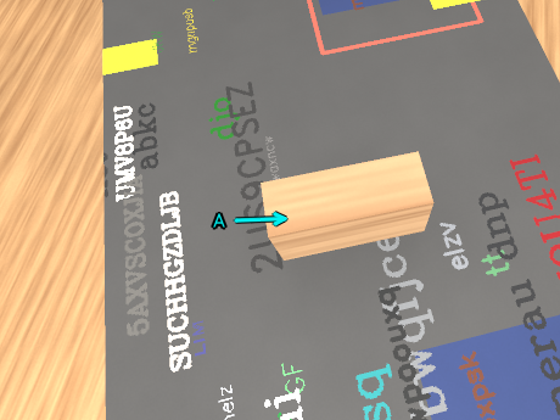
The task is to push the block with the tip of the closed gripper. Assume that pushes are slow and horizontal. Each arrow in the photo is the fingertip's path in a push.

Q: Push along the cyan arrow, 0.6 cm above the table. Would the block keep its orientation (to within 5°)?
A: Yes
